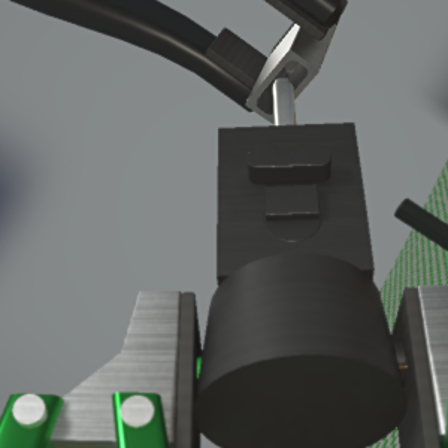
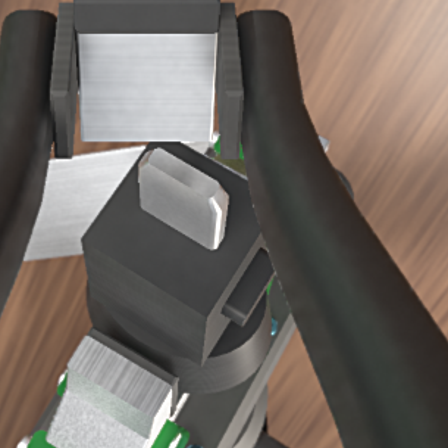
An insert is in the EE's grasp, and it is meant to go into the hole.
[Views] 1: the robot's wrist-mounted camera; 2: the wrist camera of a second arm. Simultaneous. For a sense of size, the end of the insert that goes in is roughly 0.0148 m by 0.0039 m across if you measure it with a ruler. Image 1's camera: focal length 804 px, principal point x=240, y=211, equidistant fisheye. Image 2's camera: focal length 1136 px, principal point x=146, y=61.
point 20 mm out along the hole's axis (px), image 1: x=256, y=143
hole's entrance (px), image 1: x=281, y=88
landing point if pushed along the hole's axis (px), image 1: x=295, y=71
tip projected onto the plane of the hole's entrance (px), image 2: x=185, y=121
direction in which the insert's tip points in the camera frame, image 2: [-0.01, -0.49, -0.87]
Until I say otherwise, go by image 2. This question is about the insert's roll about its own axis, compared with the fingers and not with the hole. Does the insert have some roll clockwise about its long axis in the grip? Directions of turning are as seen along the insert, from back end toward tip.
no
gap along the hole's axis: 10.7 mm
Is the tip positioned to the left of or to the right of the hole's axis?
right
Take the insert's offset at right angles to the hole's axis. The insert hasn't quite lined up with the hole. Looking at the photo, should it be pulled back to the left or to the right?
It should be pulled back to the left.
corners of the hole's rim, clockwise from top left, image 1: x=291, y=57, x=311, y=71, x=271, y=117, x=252, y=104
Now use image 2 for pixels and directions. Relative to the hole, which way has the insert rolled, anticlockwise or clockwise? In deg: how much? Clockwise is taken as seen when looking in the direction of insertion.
anticlockwise, 33°
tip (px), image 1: x=282, y=99
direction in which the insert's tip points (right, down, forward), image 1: [-0.01, -0.78, 0.62]
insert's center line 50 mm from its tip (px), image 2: x=179, y=279
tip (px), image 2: x=183, y=172
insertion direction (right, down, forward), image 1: [0.28, -0.65, 0.71]
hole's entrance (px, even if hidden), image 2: x=146, y=121
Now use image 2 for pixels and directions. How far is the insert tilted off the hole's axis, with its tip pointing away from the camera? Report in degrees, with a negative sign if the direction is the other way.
-19
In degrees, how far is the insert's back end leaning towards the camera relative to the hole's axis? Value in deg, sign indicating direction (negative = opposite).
-19
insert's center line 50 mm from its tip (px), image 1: x=295, y=317
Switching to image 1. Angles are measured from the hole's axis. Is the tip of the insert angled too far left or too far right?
Too far left
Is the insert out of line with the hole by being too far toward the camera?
Yes
